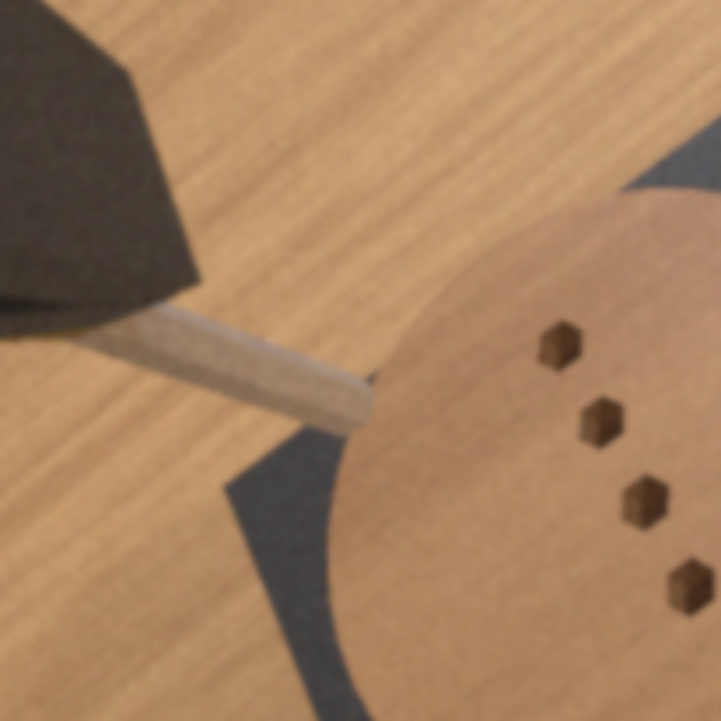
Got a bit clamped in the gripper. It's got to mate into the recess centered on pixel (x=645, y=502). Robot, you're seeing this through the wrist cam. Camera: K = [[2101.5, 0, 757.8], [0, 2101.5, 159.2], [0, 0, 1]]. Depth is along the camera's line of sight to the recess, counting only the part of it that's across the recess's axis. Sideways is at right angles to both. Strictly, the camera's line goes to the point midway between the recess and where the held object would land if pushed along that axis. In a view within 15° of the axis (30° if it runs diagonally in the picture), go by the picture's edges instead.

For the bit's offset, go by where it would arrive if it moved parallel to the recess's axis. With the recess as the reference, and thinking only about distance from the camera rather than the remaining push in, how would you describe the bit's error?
Further from the camera than the target

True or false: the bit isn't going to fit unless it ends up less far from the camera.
True

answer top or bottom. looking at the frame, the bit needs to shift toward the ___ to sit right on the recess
top

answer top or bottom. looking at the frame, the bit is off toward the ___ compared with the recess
bottom

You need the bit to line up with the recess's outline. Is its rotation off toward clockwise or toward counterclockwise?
It's off toward clockwise.

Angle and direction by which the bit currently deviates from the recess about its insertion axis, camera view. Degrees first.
14.4° clockwise

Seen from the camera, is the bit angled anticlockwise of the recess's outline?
No

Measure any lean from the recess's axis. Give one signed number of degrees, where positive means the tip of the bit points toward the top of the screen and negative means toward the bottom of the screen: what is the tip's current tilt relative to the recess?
5.1

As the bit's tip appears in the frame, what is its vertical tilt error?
Tip tilted up

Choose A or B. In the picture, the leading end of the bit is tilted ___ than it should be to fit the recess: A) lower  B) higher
B
